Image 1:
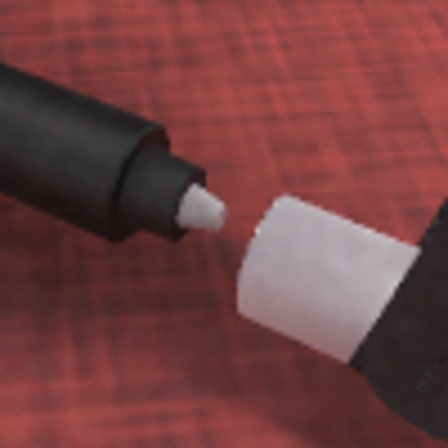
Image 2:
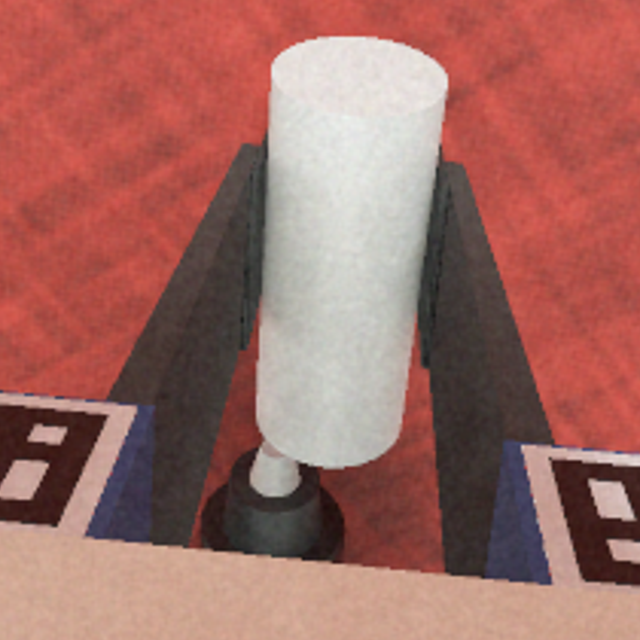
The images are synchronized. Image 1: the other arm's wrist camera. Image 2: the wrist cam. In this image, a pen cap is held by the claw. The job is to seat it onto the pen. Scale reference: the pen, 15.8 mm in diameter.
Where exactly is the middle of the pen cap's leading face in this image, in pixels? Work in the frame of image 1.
(263, 254)

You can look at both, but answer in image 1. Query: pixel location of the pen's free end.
(221, 218)

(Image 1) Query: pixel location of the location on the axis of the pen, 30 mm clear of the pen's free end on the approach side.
(382, 286)

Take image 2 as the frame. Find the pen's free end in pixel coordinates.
(276, 446)

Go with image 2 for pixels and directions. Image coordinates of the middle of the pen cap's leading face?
(328, 415)

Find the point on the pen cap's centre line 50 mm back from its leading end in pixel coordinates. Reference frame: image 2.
(356, 112)

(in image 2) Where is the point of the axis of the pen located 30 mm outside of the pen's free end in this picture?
(284, 291)

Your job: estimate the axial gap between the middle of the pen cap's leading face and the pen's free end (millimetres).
11.6 mm

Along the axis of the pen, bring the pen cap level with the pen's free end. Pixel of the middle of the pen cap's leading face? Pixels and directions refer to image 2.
(324, 471)

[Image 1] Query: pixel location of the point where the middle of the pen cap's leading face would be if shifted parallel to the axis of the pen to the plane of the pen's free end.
(202, 227)

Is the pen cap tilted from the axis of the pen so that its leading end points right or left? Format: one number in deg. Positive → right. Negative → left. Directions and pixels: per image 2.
0

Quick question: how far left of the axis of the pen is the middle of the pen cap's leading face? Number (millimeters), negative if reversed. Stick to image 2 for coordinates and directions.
-7.5

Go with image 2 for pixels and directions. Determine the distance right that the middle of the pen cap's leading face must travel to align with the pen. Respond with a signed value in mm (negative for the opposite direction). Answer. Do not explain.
-7.5

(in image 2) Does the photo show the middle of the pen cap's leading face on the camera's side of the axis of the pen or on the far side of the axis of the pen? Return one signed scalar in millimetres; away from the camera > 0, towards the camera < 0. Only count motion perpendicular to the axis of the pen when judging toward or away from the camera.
-4.5

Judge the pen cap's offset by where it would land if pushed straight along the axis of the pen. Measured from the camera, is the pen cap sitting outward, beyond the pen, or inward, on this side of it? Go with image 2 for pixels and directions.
Inward
